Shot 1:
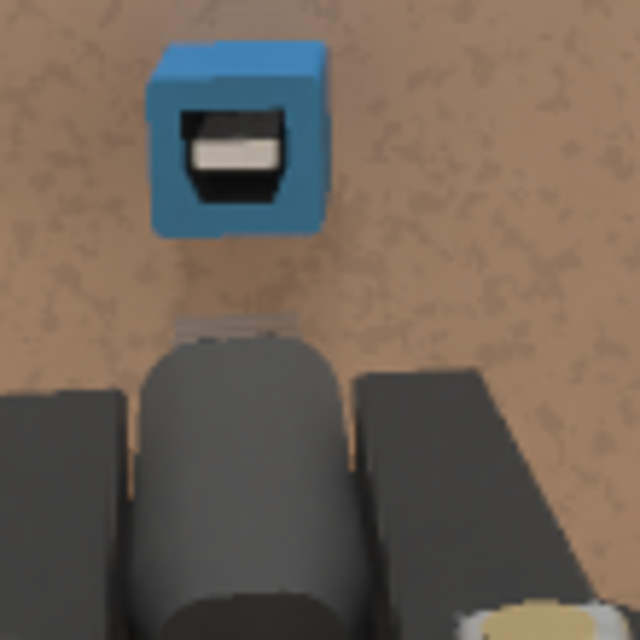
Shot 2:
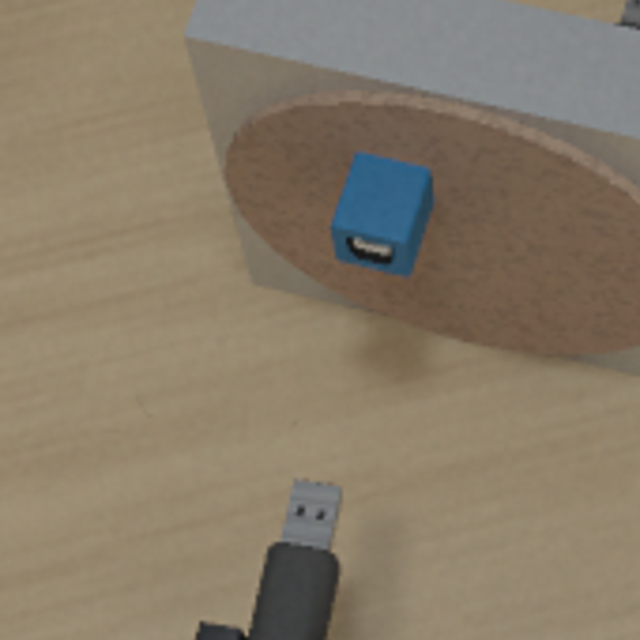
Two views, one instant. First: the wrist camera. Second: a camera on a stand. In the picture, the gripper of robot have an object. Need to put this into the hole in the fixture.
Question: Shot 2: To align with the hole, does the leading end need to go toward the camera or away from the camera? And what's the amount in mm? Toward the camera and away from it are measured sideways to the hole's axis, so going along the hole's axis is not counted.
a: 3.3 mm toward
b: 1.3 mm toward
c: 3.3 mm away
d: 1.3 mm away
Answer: a
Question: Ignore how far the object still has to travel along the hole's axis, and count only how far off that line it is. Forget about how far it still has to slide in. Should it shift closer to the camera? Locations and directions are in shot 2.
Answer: Yes
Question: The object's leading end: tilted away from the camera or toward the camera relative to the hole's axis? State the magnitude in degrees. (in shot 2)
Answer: Away, 1°
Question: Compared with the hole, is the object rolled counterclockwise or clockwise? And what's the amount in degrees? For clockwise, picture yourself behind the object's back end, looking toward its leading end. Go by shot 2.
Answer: 0°
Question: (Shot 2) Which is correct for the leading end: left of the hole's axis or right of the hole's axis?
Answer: Right
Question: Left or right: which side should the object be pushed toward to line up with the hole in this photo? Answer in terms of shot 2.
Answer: left
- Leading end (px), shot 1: (238, 368)
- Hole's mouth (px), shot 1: (235, 157)
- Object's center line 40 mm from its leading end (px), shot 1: (249, 605)
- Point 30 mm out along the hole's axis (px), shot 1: (200, 255)
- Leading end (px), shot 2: (319, 489)
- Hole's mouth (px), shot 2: (370, 252)
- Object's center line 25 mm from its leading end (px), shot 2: (289, 629)
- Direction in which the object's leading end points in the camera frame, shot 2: [0.18, -0.92, 0.34]
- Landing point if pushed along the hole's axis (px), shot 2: (391, 267)
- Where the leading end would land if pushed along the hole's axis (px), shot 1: (280, 205)
